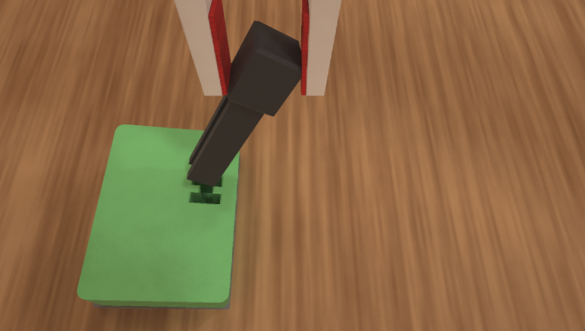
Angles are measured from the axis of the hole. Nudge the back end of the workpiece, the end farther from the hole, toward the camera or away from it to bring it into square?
Toward the camera
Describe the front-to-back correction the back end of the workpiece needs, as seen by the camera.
Leaning toward the camera
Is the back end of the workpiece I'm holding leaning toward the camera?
No.
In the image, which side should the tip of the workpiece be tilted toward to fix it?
Right
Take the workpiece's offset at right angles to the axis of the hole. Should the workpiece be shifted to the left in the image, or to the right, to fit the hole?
It should be shifted to the right.
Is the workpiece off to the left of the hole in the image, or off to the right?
It's off to the left.
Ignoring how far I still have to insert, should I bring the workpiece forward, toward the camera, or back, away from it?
I should bring it forward.
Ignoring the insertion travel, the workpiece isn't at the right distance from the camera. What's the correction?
Bring it closer to the camera.
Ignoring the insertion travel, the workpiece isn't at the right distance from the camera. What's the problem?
It's too far from the camera.
